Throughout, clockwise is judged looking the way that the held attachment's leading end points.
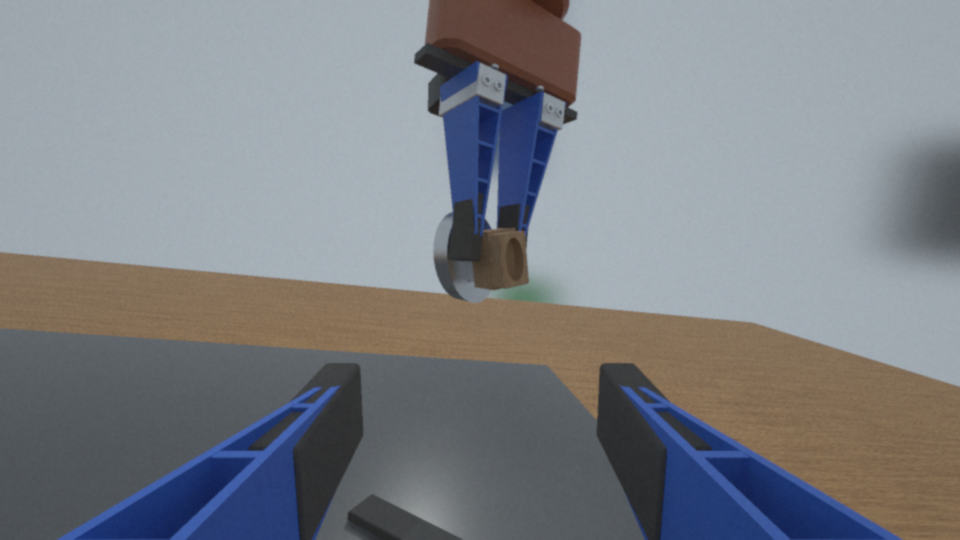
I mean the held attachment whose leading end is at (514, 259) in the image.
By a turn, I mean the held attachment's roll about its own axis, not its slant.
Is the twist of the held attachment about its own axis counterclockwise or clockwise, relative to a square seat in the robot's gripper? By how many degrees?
15.1 degrees clockwise
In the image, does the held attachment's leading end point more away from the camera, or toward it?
Toward
